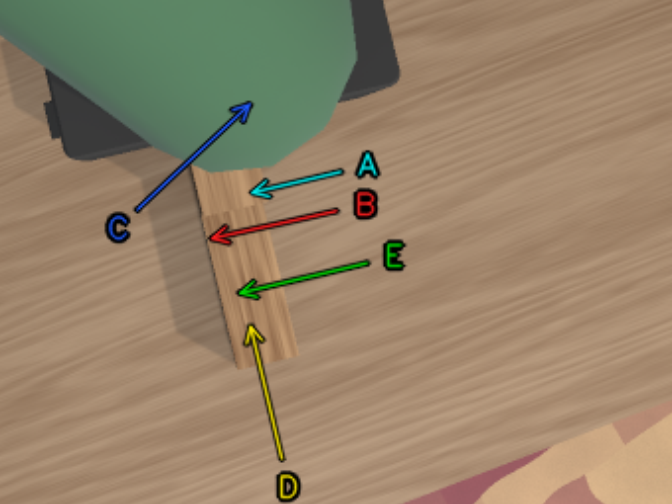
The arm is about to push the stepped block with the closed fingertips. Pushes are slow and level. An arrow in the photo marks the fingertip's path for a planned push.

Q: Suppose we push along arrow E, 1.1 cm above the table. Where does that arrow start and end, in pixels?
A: From (367, 263) to (240, 292)

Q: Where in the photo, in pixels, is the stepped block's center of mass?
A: (235, 223)

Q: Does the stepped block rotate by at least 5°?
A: Yes
